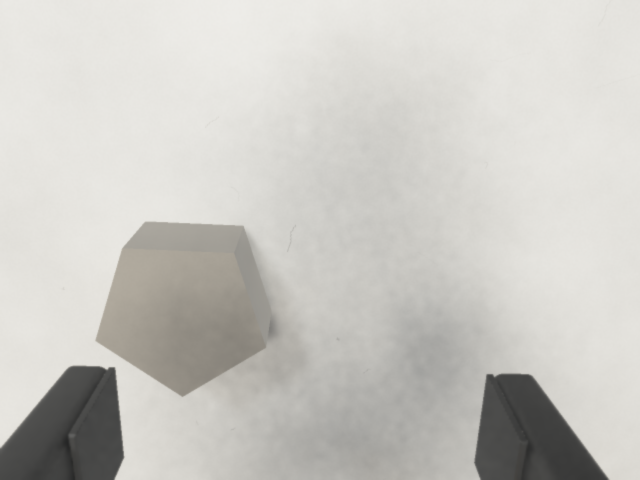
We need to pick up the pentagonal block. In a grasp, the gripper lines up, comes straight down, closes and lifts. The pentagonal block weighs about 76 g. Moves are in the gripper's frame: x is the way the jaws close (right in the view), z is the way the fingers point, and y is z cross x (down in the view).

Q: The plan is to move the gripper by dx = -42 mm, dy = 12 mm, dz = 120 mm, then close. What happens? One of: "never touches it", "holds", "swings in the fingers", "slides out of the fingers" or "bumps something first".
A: holds

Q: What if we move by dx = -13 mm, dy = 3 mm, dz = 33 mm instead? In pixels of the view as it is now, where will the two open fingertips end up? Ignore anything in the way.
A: (111, 342) and (396, 348)

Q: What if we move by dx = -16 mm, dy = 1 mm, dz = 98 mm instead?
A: (158, 248) and (363, 252)

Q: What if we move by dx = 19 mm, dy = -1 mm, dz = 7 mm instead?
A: (219, 389) and (557, 395)

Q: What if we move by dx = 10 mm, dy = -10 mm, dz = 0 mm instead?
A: (165, 370) and (533, 377)
